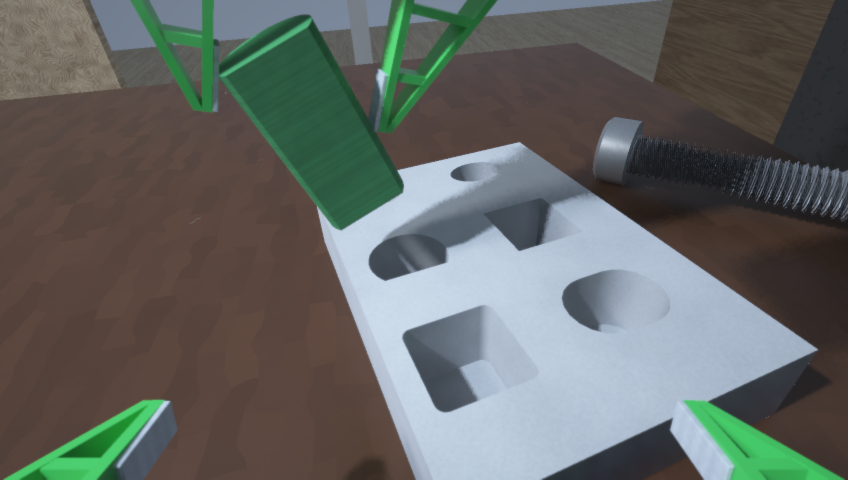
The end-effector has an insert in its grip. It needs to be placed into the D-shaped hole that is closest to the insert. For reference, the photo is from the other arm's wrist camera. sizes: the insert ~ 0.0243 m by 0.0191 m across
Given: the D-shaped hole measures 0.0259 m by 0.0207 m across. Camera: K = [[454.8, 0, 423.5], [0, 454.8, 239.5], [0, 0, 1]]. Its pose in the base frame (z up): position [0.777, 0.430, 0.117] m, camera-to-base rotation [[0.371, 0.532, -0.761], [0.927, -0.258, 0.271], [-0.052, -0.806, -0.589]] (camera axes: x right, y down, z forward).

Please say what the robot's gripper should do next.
Swing the insert's top 20 degrees right and 6 degrees away from the camera, pivoting on its bottom. Move the insert 10.9 mm right. Then push it straight in.
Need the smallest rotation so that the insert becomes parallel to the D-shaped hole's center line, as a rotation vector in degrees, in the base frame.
[-21, -1, 0]
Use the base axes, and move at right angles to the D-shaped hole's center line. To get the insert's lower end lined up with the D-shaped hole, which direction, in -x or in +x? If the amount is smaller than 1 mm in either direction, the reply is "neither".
+x
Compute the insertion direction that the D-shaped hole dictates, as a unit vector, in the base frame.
[0.00, 0.00, -1.00]
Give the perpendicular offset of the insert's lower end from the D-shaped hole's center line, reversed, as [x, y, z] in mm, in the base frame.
[2.2, 10.7, 0.0]
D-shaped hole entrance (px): [408, 257]
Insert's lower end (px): [365, 199]
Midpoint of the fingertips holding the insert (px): [299, 118]
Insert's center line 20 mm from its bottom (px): [329, 145]
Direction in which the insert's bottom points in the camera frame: [0.38, 0.65, 0.65]
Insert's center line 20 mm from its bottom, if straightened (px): [355, 134]
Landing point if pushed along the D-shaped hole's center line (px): [374, 262]
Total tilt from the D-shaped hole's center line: 21 degrees
